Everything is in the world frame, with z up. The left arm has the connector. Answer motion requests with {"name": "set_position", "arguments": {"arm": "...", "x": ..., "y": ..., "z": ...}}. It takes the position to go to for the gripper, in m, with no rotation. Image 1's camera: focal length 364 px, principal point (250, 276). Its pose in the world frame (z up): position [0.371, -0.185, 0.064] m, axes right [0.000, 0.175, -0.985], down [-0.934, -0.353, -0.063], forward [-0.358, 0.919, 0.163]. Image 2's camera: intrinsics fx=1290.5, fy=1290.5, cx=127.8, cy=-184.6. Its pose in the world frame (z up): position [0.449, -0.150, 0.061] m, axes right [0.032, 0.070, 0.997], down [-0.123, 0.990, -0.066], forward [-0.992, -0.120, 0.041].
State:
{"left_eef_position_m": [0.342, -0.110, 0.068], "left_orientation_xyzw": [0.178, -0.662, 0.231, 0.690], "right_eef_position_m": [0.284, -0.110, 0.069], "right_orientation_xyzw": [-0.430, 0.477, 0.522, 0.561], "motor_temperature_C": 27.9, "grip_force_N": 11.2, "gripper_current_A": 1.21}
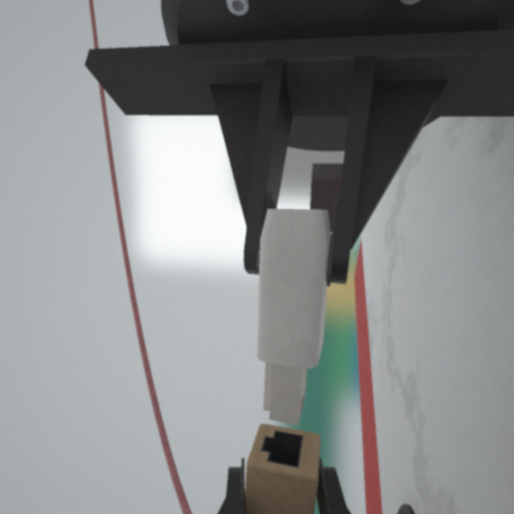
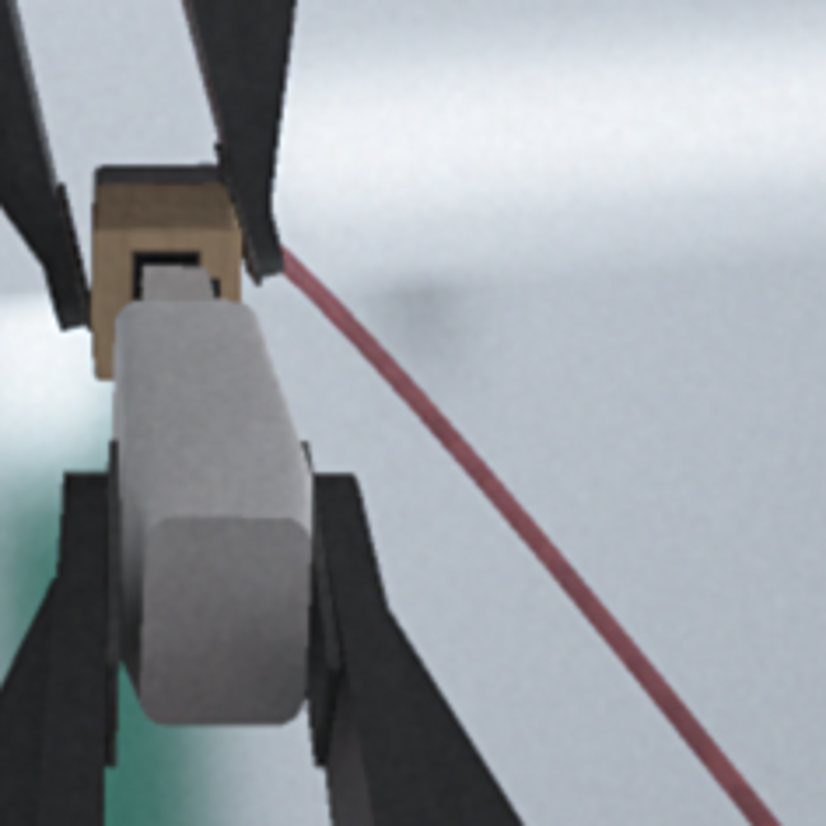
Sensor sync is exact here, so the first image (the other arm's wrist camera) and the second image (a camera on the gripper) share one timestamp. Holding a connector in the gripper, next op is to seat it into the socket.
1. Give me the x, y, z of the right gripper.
[0.284, -0.110, 0.069]

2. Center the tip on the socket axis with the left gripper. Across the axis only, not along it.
{"name": "set_position", "arguments": {"arm": "left", "x": 0.341, "y": -0.106, "z": 0.068}}

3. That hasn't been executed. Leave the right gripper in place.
{"name": "set_position", "arguments": {"arm": "right", "x": 0.284, "y": -0.110, "z": 0.069}}

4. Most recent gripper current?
1.21 A
